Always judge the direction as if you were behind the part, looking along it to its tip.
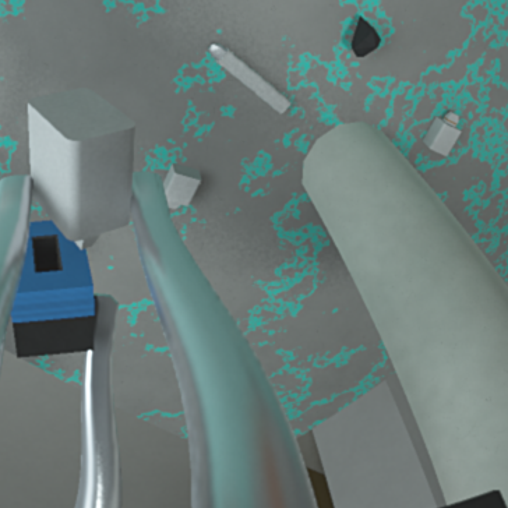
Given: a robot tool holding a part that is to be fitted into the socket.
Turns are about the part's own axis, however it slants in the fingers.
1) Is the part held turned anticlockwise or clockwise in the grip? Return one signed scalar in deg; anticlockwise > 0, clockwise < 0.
+27

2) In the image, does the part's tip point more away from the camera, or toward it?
away
